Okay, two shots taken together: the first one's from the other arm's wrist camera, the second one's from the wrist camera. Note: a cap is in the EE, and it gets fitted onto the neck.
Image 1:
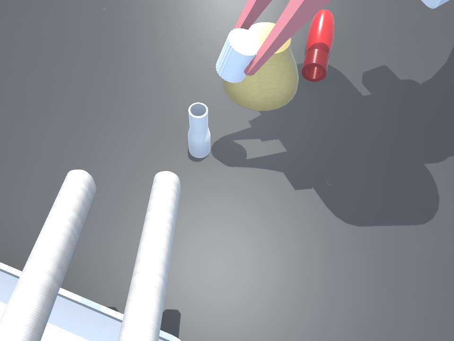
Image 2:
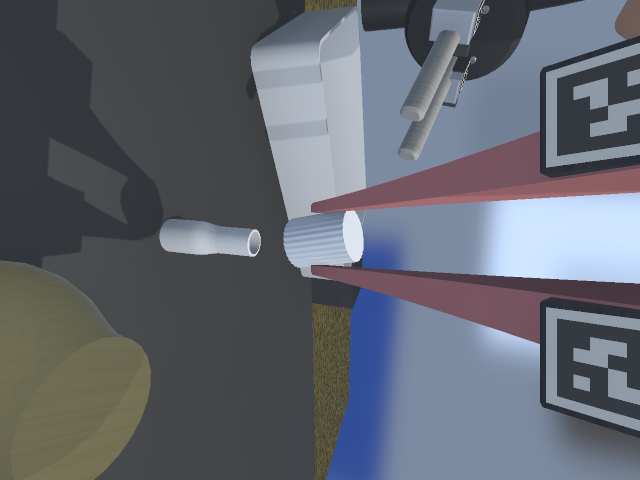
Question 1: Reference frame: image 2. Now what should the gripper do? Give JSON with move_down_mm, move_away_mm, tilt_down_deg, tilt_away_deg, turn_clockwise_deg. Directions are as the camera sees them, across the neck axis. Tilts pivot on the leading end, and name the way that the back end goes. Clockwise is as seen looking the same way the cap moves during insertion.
{"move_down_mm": 1.7, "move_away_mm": 21.1, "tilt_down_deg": 11, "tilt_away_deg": 12, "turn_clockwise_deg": 0}
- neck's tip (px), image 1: [198, 109]
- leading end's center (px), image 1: [230, 69]
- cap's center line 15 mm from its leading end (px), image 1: [239, 52]
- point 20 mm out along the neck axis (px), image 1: [197, 88]
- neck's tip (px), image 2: [254, 242]
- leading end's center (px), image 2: [297, 242]
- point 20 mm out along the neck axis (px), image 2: [294, 246]
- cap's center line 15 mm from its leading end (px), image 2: [332, 238]
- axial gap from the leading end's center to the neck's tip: 28.6 mm
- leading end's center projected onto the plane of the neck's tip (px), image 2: [231, 236]
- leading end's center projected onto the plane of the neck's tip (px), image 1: [228, 102]
